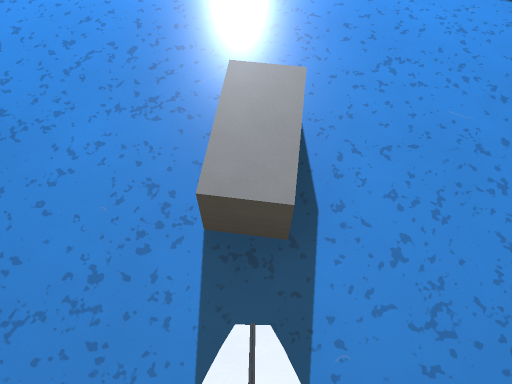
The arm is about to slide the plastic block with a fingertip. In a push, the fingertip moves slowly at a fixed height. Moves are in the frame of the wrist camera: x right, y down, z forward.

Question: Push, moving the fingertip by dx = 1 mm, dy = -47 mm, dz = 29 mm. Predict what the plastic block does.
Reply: It slides along with almost no turn.
